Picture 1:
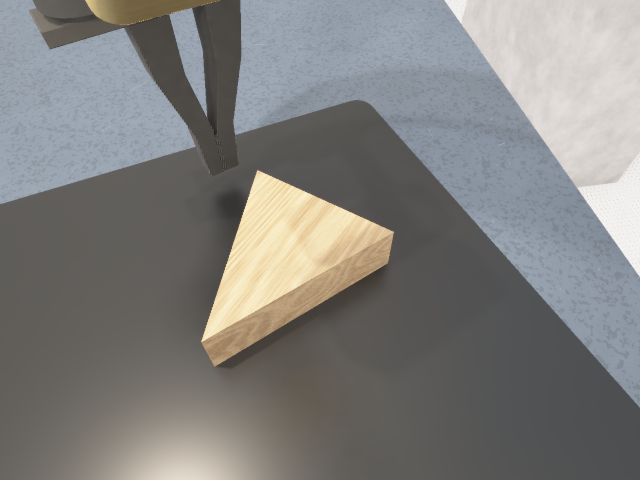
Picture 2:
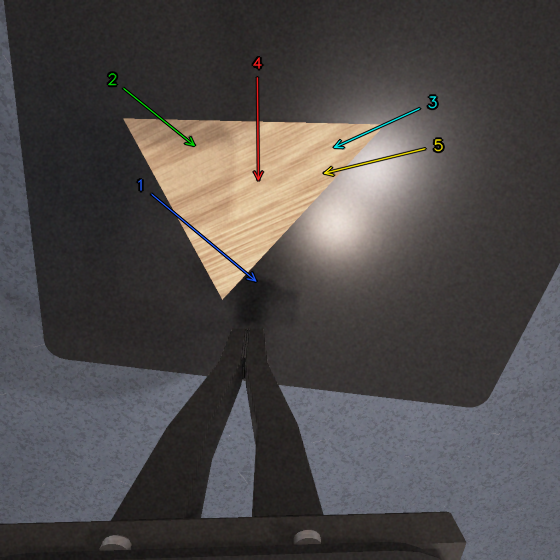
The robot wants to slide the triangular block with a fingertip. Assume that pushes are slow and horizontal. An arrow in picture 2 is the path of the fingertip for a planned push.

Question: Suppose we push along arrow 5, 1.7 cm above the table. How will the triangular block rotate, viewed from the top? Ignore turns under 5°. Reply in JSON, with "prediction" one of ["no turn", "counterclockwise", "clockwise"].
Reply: {"prediction": "counterclockwise"}
